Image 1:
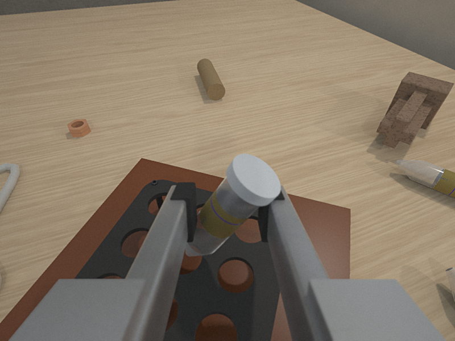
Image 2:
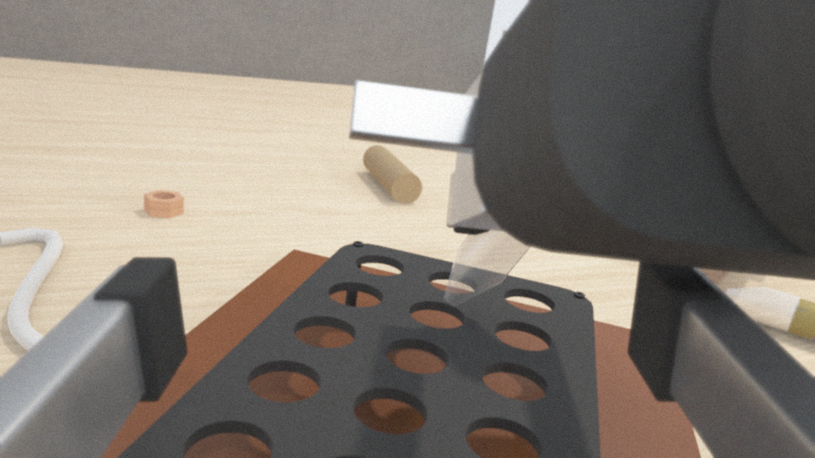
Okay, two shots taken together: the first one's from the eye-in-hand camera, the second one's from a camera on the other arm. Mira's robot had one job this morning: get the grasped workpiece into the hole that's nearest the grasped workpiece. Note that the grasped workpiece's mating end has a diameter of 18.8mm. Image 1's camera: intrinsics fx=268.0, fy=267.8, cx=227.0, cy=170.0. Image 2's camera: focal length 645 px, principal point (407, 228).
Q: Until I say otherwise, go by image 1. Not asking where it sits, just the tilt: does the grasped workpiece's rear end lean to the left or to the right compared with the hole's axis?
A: right
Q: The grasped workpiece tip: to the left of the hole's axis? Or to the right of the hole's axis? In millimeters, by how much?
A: 3.2 mm right
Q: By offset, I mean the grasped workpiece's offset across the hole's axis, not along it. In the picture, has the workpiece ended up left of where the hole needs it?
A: No
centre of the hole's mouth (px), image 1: (184, 257)
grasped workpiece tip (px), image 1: (189, 252)
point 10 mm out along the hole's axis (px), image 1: (182, 248)
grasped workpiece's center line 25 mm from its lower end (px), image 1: (209, 229)
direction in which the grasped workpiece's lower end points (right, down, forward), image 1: [-0.48, 0.64, 0.60]
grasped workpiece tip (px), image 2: (449, 301)
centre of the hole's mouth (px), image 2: (437, 314)
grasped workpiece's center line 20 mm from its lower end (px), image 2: (485, 257)
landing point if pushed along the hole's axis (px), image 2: (446, 315)
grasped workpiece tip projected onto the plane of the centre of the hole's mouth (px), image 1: (190, 257)
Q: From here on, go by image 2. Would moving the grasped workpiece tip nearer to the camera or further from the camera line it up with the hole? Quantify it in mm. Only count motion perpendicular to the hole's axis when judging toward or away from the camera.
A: 0.7 mm nearer
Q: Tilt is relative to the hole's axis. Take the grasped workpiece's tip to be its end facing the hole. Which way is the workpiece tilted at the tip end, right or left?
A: Left
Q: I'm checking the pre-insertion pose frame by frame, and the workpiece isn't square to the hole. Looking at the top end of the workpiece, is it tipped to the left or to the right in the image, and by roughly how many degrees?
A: To the right, about 28°
